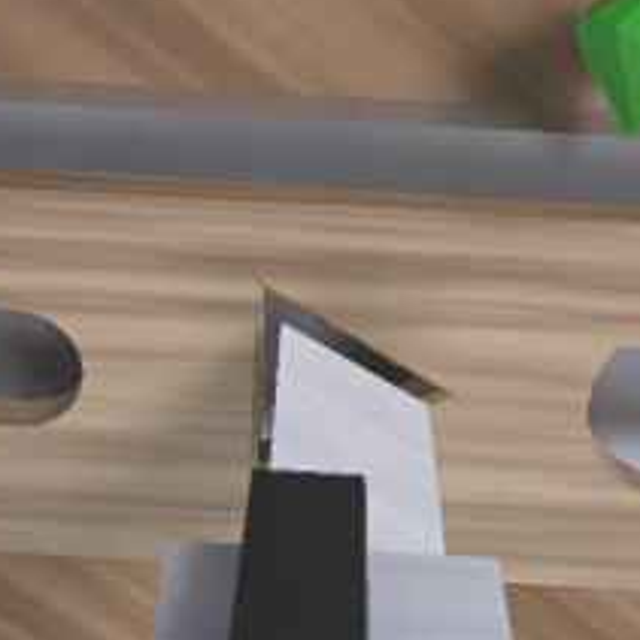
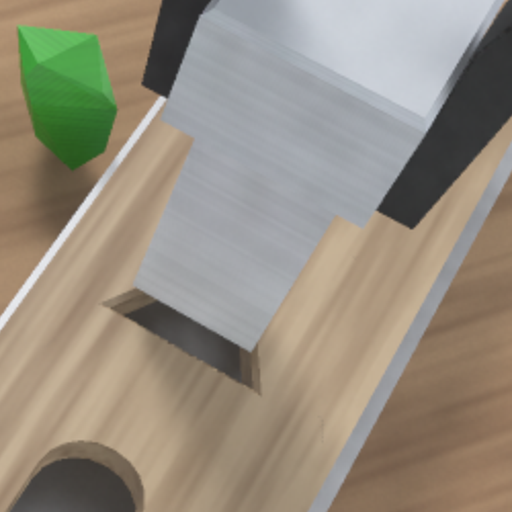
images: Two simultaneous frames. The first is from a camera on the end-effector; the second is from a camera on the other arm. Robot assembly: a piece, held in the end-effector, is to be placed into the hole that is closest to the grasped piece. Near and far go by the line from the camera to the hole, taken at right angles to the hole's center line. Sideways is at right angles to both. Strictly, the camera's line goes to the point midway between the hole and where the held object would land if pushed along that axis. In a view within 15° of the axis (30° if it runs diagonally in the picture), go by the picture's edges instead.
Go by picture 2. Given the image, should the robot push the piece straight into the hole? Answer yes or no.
No. Move the piece 1 mm closer to the camera. Then push it straight in.
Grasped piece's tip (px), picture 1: (328, 397)
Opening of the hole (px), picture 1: (320, 387)
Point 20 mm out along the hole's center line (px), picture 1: (316, 480)
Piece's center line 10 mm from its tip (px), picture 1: (327, 443)
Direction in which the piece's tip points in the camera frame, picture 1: [0.03, -0.41, 0.91]
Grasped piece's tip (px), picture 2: (207, 293)
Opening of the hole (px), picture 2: (203, 312)
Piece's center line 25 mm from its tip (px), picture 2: (255, 201)
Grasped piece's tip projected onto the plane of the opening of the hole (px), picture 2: (201, 305)
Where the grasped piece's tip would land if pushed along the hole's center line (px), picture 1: (328, 381)
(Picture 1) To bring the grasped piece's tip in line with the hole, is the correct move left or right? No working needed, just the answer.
Left
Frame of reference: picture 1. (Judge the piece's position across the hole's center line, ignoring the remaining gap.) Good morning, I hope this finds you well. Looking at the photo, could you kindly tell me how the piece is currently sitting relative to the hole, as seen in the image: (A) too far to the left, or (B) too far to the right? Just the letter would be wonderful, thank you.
B
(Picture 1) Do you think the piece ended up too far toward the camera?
Yes
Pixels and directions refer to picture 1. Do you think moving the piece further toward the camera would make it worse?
Yes
